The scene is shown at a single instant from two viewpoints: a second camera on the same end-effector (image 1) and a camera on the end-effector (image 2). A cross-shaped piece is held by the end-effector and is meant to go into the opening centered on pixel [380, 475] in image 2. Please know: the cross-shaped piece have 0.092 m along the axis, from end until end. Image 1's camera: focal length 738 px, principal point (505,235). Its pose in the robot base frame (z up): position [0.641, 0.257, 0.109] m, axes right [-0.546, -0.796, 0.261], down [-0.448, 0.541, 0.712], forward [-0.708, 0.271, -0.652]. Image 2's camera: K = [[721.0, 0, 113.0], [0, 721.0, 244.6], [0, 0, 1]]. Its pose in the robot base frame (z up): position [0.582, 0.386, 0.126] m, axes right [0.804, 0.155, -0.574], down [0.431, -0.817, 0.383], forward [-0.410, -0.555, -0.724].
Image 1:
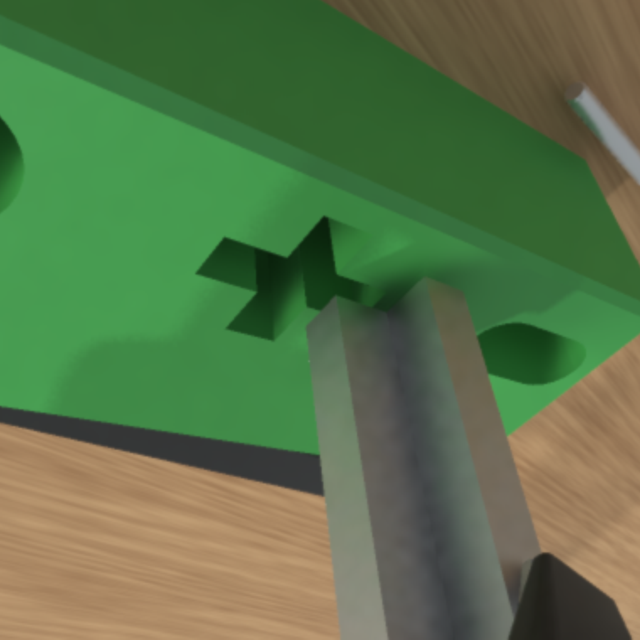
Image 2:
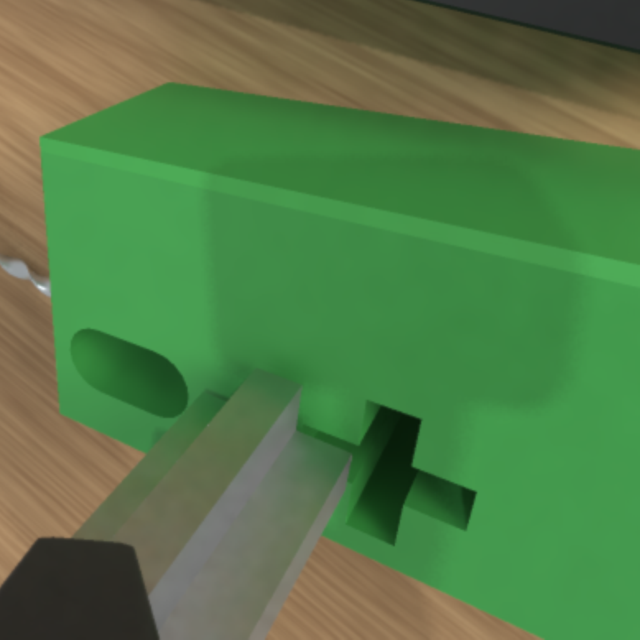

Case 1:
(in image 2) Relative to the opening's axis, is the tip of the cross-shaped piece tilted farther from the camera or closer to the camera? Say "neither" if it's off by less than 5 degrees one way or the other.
neither
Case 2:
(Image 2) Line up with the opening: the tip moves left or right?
right
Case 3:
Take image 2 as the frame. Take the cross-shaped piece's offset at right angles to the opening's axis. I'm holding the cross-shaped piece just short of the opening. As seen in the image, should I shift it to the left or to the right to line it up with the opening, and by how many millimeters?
To the right, 15 mm
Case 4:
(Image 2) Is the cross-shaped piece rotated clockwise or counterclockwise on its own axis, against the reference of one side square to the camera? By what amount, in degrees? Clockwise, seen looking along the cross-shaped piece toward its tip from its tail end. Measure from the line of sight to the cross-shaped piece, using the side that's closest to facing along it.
20 degrees counterclockwise
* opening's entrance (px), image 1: (297,283)
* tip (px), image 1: (389,326)
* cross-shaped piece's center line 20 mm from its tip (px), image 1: (415,452)
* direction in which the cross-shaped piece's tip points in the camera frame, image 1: [-0.27, -0.71, 0.65]
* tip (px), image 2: (274,434)
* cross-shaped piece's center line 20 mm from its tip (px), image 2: (211,522)
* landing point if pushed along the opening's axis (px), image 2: (278,428)
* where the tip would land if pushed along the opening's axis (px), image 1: (388,317)
